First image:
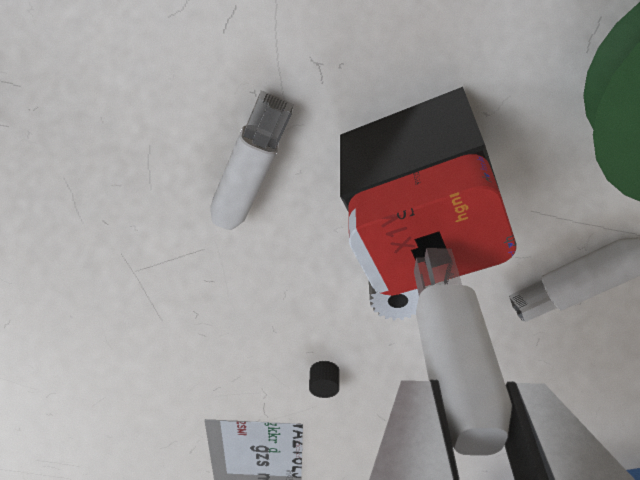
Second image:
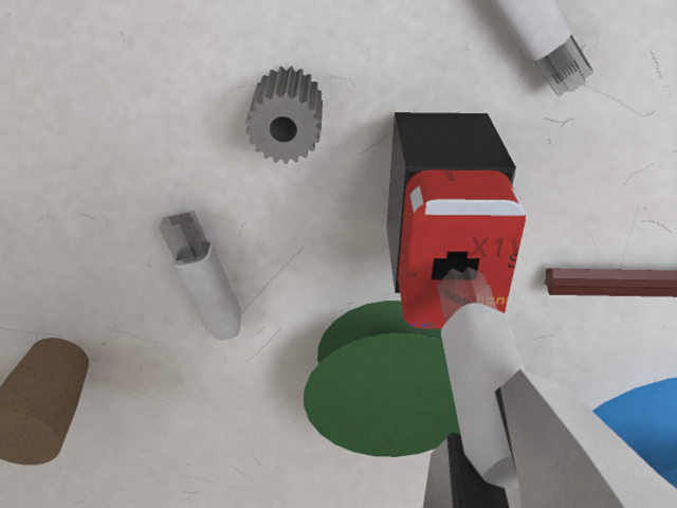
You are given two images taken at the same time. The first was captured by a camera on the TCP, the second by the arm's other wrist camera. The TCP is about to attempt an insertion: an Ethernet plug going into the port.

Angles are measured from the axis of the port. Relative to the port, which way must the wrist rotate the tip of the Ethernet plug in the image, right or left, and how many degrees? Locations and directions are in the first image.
Right, 2 degrees
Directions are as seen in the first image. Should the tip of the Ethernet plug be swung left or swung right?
It should be swung right.
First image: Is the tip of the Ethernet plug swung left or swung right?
It's swung left.
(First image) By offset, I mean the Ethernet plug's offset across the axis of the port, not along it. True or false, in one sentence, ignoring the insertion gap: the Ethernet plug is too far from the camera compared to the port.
False, it is not too far from the camera.
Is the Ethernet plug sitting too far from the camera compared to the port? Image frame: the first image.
No
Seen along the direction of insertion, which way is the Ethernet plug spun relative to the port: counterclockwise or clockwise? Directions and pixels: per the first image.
It's spun clockwise.
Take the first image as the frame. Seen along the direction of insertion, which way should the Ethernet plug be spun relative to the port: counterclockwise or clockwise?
It should be spun counterclockwise.
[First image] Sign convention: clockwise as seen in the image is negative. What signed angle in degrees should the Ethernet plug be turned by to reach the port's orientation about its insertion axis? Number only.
27
